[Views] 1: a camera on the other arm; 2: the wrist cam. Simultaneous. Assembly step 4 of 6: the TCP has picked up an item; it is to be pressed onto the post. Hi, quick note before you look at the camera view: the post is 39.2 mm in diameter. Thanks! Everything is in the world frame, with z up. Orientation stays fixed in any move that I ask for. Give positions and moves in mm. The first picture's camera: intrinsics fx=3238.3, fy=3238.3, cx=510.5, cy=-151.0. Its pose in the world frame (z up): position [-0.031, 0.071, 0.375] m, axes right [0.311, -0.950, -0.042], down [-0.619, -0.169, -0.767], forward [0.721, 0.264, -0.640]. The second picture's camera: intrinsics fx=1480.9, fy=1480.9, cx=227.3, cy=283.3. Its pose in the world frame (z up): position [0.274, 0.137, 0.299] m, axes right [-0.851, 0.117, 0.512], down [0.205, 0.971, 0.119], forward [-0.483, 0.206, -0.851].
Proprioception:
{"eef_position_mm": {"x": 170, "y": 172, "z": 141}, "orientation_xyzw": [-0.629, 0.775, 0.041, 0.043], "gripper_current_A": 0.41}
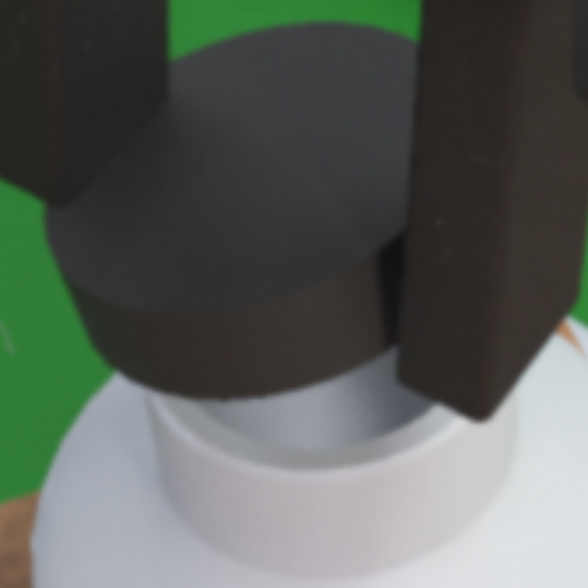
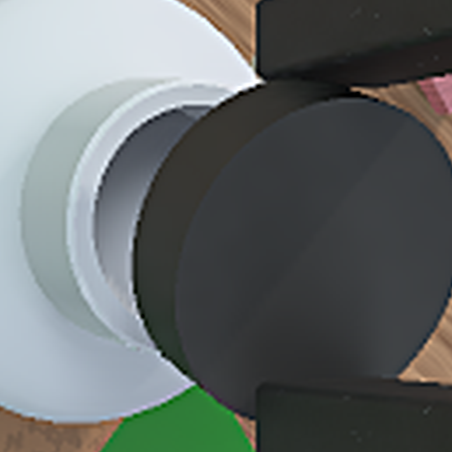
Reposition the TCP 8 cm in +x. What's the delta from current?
{"x": 80, "y": 0, "z": 0}
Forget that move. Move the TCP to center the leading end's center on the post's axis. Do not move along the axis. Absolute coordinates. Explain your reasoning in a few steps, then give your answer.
Now at {"x": 170, "y": 172, "z": 141}
Move by {"x": 3, "y": -2, "z": 0}
x: 170 + 3 = 173
y: 172 - 2 = 170
z: 141 + 0 = 141
Answer: {"x": 173, "y": 170, "z": 141}
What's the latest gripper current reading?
0.41 A
